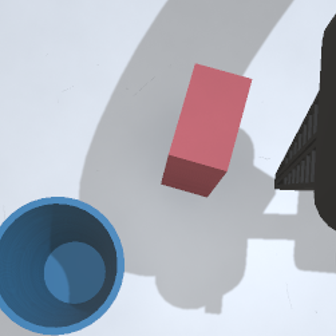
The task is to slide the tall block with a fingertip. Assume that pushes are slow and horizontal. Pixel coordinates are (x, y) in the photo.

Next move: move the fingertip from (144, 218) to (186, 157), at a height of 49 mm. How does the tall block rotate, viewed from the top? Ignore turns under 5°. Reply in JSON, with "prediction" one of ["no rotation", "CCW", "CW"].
{"prediction": "no rotation"}
